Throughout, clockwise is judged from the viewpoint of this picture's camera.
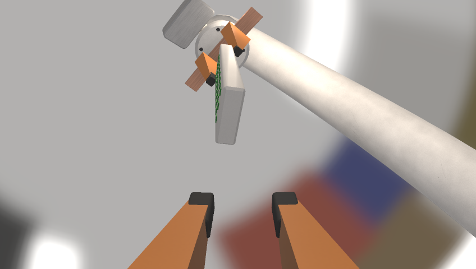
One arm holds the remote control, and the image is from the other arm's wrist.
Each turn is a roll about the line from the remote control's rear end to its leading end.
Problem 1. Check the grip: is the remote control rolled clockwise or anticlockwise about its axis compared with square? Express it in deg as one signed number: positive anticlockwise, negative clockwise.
32
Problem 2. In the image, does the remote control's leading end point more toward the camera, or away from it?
Toward
